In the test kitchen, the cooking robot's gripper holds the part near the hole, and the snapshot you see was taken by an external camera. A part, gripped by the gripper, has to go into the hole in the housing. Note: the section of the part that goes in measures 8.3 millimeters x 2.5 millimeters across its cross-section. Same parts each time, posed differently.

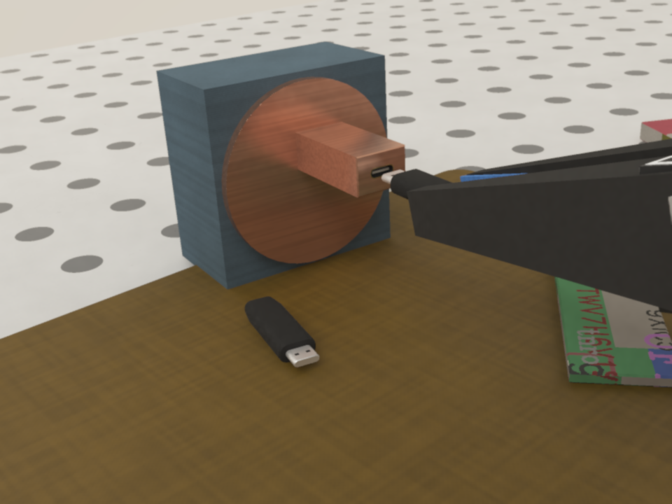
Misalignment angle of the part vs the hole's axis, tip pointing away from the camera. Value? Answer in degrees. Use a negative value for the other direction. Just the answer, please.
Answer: 0
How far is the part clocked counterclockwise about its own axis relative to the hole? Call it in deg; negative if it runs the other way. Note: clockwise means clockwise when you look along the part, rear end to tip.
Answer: 0
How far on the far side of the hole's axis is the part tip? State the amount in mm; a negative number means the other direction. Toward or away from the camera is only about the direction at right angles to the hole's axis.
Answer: 0.0

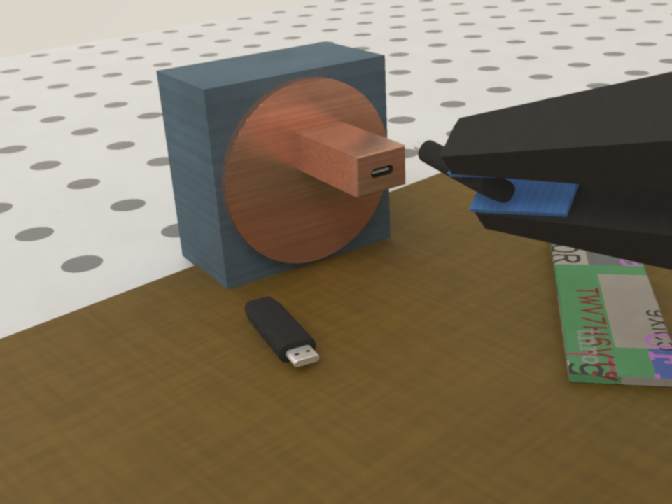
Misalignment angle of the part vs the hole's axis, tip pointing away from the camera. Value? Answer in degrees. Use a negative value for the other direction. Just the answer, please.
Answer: 11
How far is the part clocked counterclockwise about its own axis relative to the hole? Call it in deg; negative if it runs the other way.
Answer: -33
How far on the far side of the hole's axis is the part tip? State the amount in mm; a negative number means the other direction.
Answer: -8.1

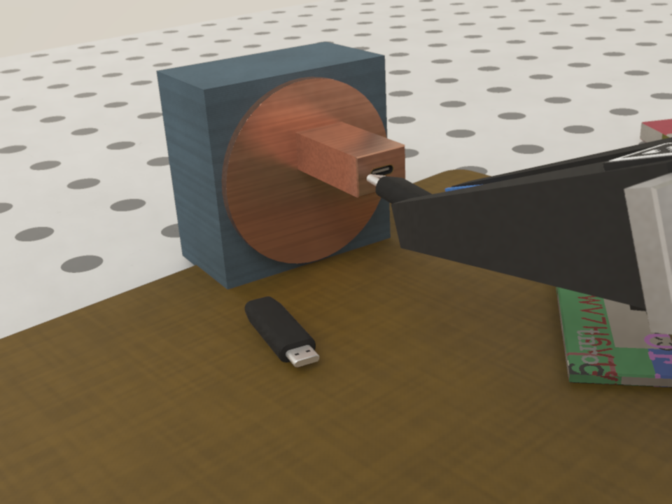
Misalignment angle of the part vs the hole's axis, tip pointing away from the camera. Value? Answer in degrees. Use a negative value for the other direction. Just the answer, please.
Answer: -4
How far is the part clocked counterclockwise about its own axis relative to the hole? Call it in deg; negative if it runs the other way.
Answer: -18
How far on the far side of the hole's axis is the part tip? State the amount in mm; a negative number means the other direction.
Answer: -4.7

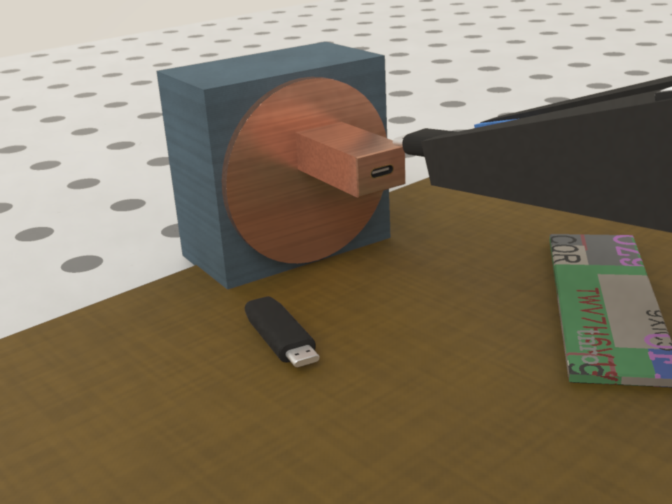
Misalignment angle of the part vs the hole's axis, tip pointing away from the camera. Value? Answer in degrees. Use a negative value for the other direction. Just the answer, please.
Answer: 2
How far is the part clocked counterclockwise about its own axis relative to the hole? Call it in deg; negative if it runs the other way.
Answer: 3
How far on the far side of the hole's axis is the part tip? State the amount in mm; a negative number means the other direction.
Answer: 0.5

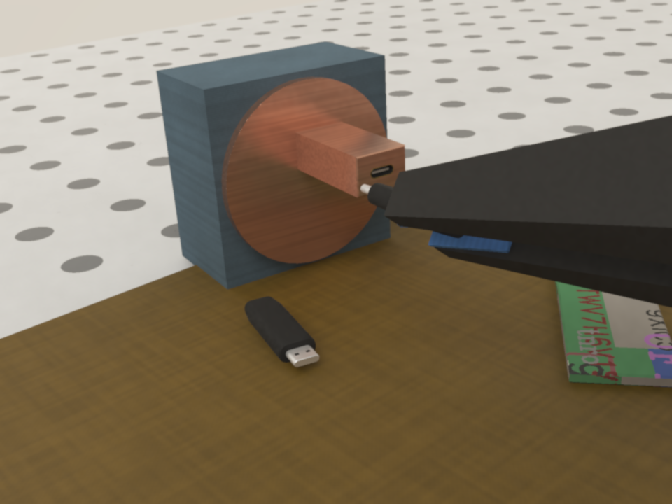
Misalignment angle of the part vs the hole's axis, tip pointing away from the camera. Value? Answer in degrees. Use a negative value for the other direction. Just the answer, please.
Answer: 4
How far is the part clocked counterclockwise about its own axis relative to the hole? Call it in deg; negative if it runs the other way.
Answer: -27
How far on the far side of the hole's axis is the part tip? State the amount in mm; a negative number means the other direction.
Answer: -10.7

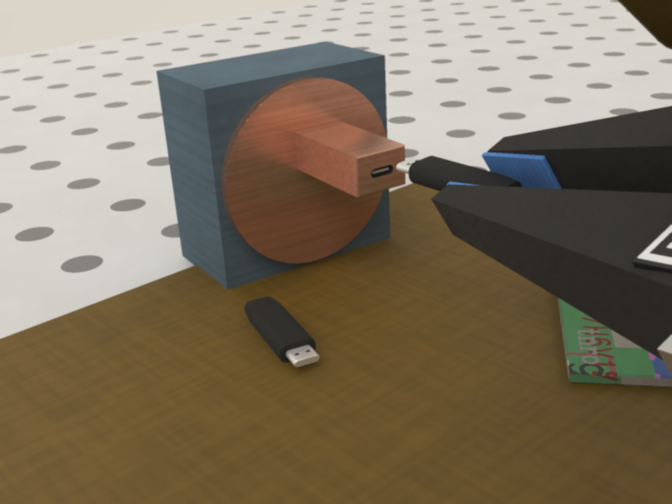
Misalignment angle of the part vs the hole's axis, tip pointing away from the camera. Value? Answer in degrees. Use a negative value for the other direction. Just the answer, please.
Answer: -7
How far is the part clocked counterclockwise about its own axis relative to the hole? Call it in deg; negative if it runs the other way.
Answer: 3
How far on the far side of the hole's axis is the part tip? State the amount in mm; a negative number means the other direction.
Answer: -2.4

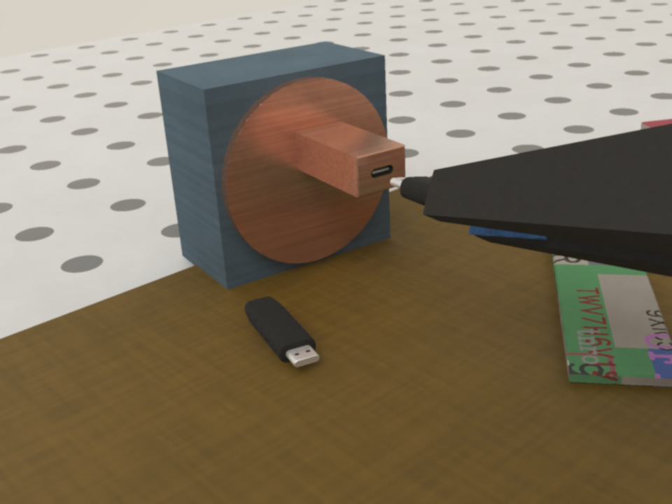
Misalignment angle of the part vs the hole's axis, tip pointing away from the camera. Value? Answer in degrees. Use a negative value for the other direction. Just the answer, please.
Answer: -1
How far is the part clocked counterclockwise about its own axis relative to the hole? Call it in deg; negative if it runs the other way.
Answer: -12
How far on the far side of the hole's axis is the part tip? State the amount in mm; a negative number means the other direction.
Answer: -1.5

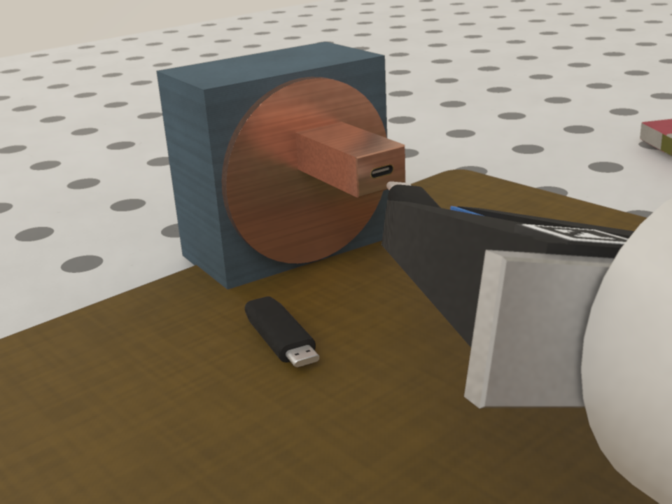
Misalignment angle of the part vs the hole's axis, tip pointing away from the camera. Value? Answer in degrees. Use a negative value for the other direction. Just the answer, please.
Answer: 13
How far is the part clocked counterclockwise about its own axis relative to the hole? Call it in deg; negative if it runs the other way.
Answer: -13
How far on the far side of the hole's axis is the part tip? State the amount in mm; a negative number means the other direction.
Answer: 2.2
